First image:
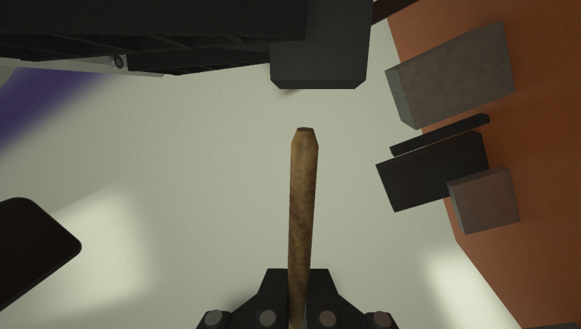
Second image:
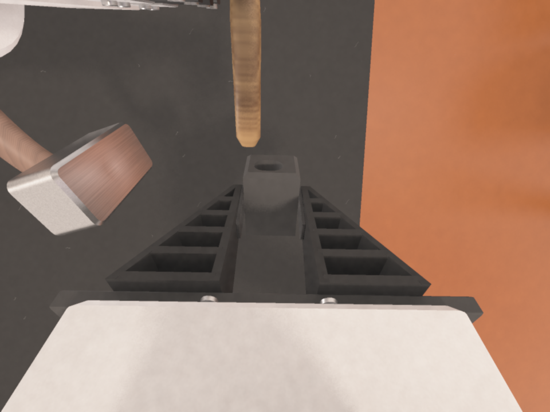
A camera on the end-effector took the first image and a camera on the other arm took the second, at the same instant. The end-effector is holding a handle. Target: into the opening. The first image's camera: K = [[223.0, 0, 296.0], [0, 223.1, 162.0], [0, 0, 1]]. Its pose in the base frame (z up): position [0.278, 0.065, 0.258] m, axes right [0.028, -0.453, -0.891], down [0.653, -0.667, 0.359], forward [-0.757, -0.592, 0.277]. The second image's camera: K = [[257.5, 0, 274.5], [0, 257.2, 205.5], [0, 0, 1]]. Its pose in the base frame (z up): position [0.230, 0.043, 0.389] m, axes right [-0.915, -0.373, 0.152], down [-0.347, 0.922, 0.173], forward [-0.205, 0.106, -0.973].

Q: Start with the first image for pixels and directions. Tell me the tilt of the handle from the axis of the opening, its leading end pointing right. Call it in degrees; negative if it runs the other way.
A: +2

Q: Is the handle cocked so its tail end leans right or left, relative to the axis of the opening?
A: left

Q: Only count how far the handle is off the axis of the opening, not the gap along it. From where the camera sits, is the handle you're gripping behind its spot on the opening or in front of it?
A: In front

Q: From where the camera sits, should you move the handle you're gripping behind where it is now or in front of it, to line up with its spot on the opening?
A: Behind

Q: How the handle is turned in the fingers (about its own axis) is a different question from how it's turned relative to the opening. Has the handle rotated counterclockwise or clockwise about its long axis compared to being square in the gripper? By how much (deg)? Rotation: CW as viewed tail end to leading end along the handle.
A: 0 degrees
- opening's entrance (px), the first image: [306, 88]
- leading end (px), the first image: [305, 129]
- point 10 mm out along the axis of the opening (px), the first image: [306, 123]
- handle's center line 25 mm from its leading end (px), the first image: [301, 210]
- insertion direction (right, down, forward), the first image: [0.00, -0.95, -0.32]
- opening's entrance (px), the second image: [268, 165]
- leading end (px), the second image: [248, 144]
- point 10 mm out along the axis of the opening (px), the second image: [268, 145]
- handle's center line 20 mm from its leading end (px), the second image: [247, 98]
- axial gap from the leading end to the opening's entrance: 10.3 mm
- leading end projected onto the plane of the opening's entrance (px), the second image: [249, 165]
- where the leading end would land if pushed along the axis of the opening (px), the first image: [305, 89]

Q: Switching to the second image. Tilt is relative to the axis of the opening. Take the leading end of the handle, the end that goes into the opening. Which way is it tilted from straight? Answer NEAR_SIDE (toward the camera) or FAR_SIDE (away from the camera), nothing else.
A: FAR_SIDE

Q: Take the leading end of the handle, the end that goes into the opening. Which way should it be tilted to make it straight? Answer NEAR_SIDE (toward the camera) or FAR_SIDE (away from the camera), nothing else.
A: NEAR_SIDE

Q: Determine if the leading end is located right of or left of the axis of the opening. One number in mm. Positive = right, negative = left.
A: -9.1
